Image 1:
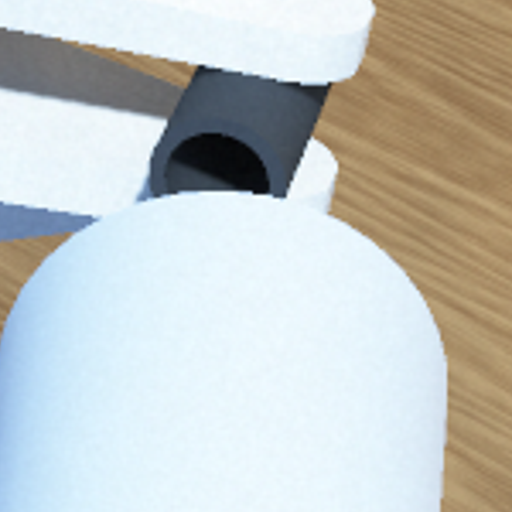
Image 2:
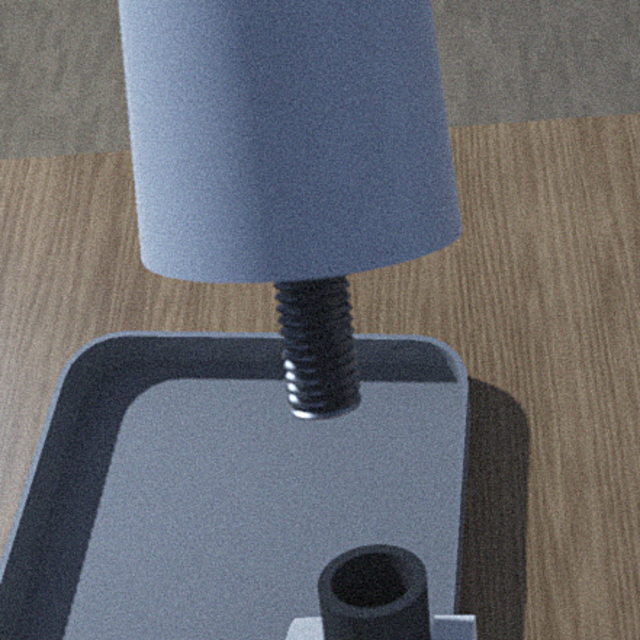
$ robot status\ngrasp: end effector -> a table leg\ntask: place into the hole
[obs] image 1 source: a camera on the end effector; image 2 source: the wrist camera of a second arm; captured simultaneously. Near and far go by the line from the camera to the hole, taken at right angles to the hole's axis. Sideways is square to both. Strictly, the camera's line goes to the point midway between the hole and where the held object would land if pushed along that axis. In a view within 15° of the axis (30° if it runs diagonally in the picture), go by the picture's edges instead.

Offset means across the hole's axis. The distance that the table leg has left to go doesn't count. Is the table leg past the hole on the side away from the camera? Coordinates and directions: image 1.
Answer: No

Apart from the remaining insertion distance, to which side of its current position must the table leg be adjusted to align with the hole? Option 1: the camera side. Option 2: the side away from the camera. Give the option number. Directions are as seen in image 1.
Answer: 2

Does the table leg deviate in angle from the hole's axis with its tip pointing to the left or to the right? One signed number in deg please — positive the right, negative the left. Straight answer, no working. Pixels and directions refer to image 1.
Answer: -8.4

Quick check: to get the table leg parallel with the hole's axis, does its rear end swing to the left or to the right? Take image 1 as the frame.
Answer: Left

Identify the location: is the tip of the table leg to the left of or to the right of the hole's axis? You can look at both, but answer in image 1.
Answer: Right

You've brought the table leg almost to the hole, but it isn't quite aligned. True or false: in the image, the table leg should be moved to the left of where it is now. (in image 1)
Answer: True

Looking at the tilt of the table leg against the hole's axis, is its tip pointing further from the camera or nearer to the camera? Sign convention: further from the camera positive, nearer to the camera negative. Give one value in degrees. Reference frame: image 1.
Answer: +4.0
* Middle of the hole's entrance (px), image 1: [216, 180]
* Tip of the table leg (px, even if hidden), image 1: [235, 264]
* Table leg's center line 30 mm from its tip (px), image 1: [214, 480]
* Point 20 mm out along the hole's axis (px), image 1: [162, 296]
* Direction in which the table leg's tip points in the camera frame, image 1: [-0.05, -0.44, 0.90]
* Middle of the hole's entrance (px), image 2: [372, 579]
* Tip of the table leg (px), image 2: [325, 406]
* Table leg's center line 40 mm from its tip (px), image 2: [282, 26]
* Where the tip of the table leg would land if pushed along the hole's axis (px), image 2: [341, 550]
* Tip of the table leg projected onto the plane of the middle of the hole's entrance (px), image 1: [282, 153]

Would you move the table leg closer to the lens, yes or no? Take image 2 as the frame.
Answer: Yes

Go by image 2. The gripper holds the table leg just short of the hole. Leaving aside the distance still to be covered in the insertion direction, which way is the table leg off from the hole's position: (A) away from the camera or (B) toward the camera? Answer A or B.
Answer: A

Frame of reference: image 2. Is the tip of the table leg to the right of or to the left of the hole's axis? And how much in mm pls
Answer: Left, 3 mm

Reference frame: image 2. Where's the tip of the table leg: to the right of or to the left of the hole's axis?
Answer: Left
